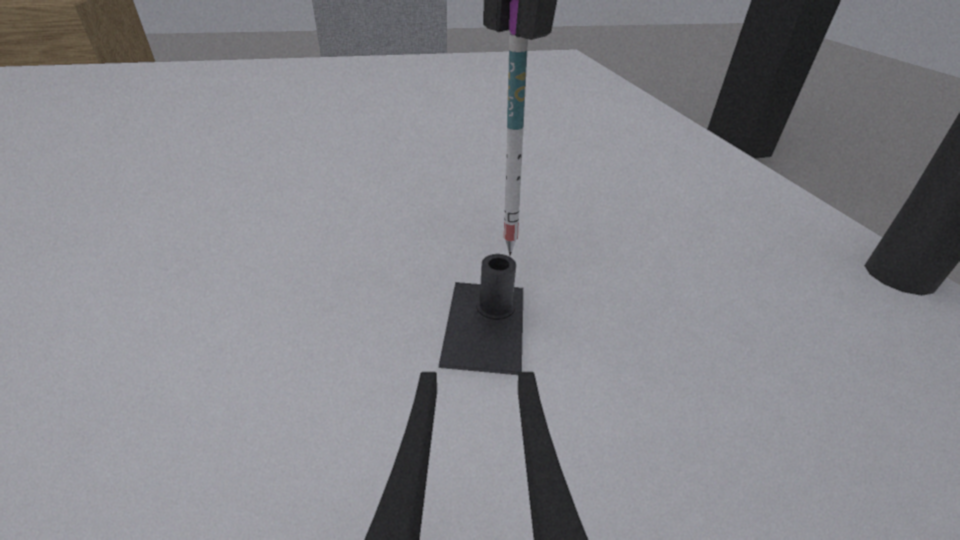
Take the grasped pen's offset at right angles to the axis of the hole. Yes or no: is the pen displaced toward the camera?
No
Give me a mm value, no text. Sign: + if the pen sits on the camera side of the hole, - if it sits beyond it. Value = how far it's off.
-7.5
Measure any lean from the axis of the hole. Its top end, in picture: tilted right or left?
left
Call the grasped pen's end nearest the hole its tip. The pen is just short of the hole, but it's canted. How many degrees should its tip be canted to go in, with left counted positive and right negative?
+3°
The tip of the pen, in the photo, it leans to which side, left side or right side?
right
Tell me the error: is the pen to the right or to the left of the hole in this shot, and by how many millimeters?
To the right, 5.9 millimeters
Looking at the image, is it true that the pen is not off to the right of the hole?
No
